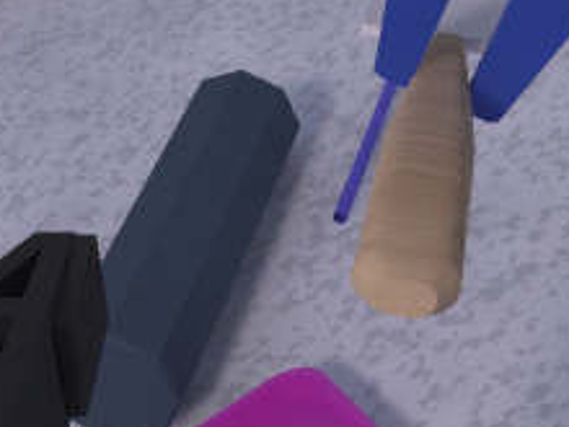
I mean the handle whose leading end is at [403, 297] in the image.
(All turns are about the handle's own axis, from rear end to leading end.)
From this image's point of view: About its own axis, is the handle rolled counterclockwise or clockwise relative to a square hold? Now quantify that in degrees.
16° counterclockwise
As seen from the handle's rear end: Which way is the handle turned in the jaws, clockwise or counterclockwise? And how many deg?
16° clockwise
